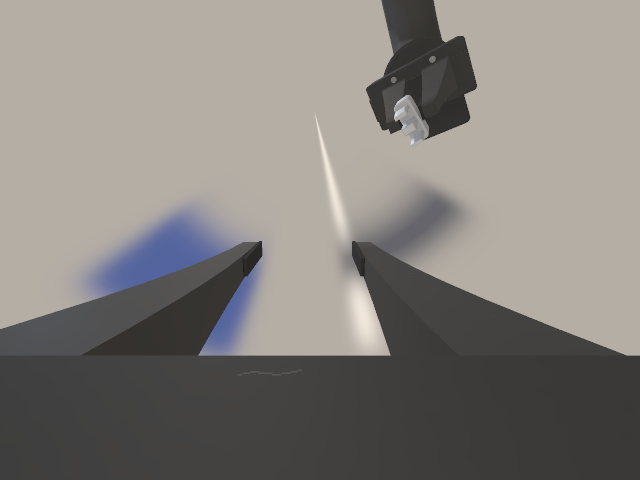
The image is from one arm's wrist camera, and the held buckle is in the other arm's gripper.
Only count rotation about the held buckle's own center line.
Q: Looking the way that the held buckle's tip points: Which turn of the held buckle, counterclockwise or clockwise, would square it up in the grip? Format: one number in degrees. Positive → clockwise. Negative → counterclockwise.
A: -10
